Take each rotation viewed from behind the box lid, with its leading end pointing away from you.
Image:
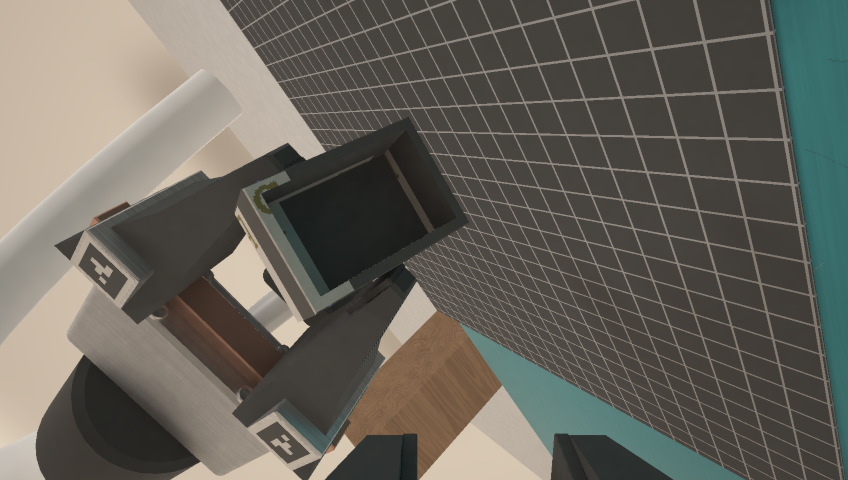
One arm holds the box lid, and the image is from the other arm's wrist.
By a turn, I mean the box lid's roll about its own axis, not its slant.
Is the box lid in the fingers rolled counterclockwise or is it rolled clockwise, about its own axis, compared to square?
Counterclockwise

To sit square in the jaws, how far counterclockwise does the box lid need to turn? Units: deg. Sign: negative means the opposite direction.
-14.4
